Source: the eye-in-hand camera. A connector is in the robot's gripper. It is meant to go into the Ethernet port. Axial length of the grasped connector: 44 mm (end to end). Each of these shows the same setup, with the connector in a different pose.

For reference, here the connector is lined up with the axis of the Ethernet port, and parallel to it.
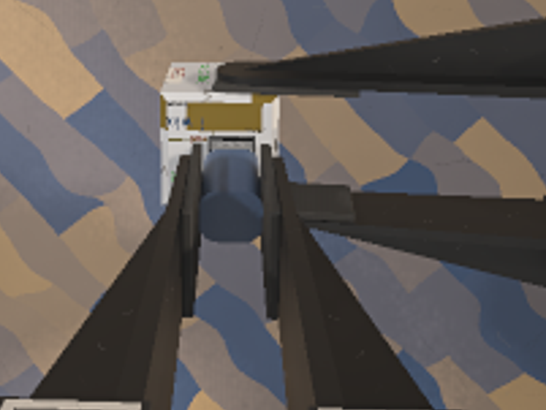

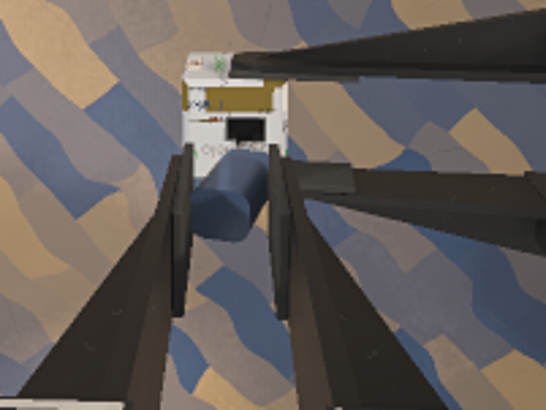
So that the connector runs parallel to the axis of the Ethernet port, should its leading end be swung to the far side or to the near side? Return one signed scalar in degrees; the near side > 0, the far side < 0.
+2

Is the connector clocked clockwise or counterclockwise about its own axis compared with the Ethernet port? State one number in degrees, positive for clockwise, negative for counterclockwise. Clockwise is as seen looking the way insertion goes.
0

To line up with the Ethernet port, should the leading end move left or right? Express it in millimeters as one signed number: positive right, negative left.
-4.0
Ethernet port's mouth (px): (245,129)
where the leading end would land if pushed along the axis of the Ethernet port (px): (257,123)

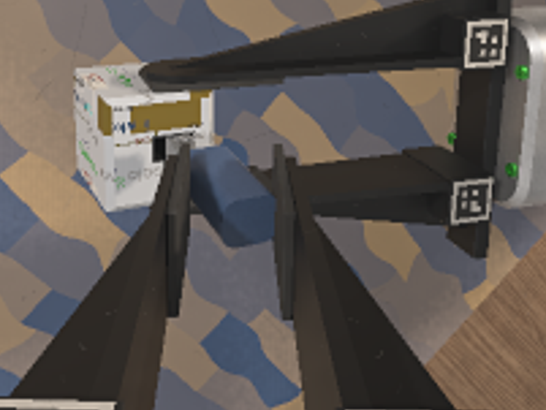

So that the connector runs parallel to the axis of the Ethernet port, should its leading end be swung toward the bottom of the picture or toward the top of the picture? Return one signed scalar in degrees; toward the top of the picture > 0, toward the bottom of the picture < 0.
-5

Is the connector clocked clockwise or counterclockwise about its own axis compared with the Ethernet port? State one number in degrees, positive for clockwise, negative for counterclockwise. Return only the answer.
-1

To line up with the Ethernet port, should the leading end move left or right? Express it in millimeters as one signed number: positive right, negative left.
+0.1
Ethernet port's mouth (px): (173,147)
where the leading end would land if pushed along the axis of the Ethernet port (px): (173,134)

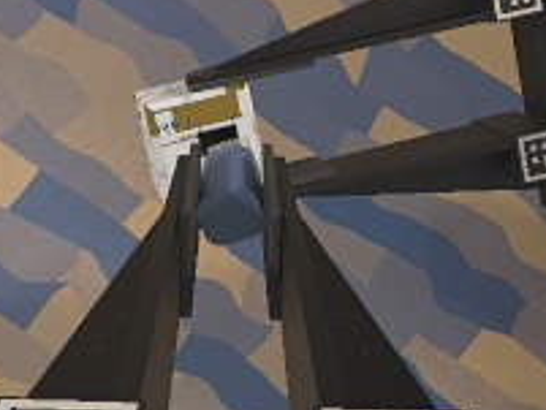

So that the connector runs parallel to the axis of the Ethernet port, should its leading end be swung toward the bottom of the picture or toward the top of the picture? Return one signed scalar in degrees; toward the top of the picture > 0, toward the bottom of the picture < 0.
-9

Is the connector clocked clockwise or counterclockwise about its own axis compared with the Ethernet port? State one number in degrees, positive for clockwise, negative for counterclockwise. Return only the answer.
-7

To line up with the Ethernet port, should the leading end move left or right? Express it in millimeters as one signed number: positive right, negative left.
+1.6
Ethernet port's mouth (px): (219,140)
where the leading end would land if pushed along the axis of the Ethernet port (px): (213,137)

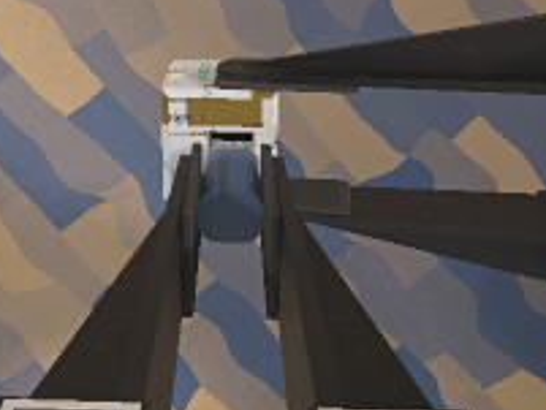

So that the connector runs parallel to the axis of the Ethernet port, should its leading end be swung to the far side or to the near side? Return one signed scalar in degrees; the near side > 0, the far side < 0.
0

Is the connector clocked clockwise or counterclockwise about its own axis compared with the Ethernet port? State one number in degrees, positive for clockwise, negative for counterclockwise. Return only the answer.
0

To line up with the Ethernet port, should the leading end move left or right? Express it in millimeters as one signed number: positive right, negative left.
-0.3
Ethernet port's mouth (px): (231,144)
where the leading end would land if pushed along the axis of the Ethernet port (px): (232,145)

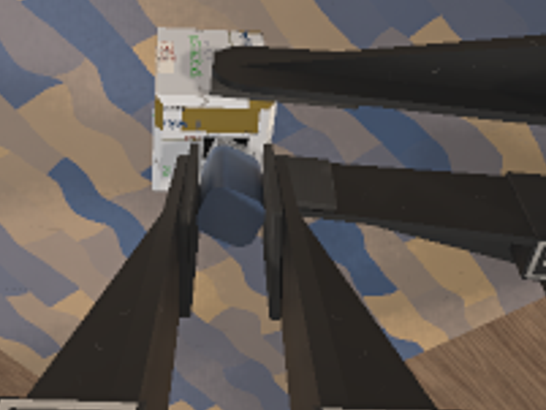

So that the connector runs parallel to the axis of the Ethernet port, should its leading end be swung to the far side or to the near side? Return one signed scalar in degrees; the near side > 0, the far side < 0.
+19

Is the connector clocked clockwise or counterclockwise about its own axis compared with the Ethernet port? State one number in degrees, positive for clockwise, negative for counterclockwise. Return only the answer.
+20

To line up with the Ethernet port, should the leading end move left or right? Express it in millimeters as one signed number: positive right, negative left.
-1.7
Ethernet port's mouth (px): (224,148)
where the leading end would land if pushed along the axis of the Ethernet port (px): (230,147)

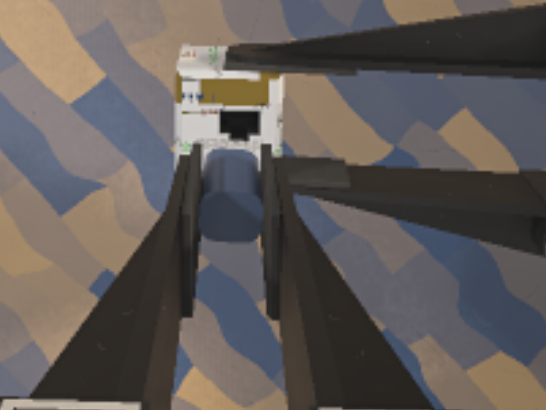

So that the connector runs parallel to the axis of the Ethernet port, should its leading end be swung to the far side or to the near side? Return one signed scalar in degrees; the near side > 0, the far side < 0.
0

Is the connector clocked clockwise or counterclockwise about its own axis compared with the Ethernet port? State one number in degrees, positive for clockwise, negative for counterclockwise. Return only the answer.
+2

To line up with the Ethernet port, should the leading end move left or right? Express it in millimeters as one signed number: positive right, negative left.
+3.1
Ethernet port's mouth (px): (239,122)
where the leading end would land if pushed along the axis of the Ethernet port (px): (230,127)

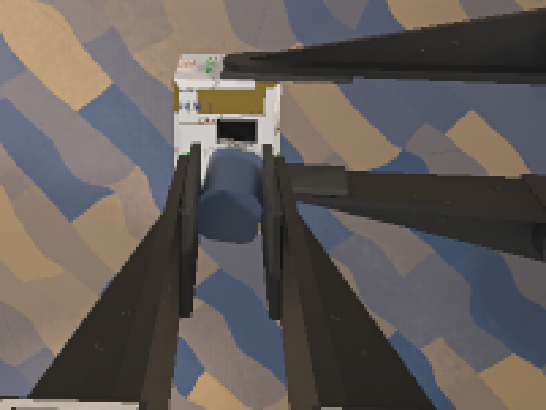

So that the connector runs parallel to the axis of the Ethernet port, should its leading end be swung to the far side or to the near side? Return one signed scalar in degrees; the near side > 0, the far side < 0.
0

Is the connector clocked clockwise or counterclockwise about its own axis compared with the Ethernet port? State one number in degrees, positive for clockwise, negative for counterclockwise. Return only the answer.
+7

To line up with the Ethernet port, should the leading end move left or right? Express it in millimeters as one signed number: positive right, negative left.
-0.1
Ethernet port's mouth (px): (237,131)
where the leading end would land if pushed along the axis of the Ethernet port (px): (237,126)
